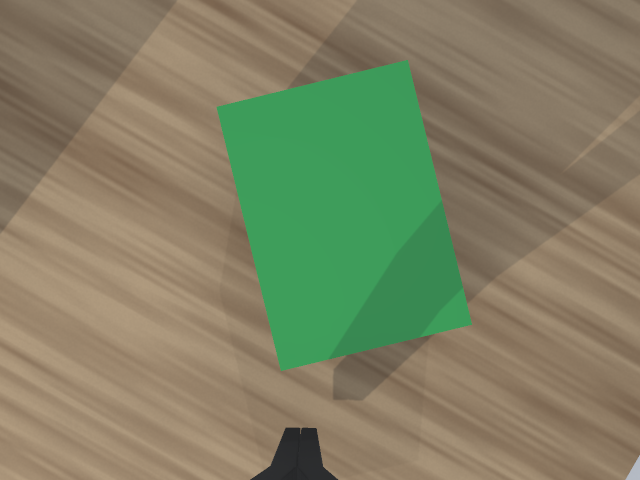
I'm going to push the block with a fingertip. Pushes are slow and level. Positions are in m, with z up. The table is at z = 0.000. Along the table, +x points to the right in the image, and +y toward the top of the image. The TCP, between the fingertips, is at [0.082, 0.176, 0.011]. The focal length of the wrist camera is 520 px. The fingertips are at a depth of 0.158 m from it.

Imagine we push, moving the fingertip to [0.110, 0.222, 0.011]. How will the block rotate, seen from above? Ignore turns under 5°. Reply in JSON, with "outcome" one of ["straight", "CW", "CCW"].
{"outcome": "CCW"}

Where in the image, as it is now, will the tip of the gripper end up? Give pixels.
[392, 291]

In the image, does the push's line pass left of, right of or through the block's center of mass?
Right of it
